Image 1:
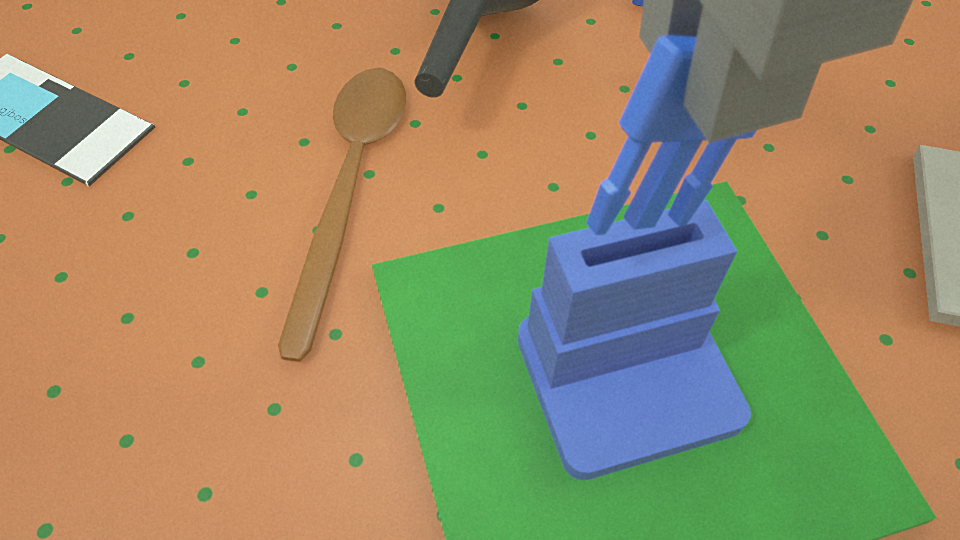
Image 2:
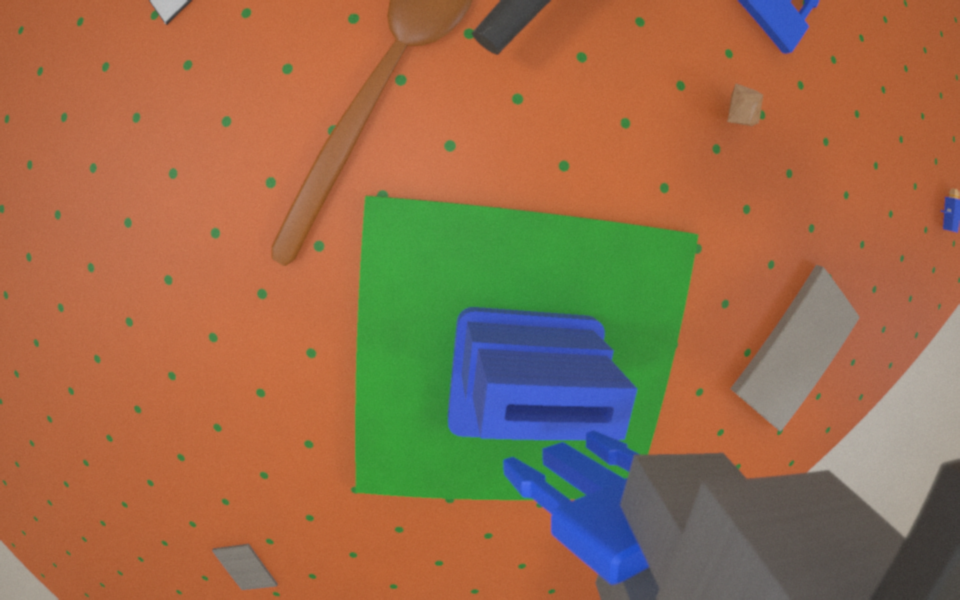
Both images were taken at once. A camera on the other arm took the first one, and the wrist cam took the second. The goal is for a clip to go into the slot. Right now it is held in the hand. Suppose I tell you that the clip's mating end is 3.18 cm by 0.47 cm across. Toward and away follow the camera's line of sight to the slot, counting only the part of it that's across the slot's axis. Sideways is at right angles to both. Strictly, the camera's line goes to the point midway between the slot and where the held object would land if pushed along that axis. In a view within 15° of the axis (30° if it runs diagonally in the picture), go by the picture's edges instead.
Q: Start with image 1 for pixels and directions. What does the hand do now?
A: Tilt the clip's rear end 10° to the left and 19° toward the viewer, pivoting on its leading end. Turn it 8° clockwise, as seen from its rear end. Move the clip 2.6 mm to the right and 6.2 mm away from the viewer. Then guide it straight in.
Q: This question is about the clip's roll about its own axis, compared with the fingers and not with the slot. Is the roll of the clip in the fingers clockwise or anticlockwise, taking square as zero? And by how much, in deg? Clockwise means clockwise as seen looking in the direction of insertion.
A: anticlockwise, 7°
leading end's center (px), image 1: x=638, y=223
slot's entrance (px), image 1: x=642, y=244
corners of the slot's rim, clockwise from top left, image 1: x=579, y=250, x=696, y=222, x=705, y=238, x=587, y=267
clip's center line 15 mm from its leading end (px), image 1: x=665, y=172
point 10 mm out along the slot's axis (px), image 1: x=650, y=220
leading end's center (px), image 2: x=551, y=452
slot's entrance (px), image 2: x=560, y=414
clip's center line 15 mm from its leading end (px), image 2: x=587, y=475
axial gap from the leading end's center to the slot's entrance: 15.1 mm
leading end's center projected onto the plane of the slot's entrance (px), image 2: x=539, y=424
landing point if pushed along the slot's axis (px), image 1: x=627, y=260
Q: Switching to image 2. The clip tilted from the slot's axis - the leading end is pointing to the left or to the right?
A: left
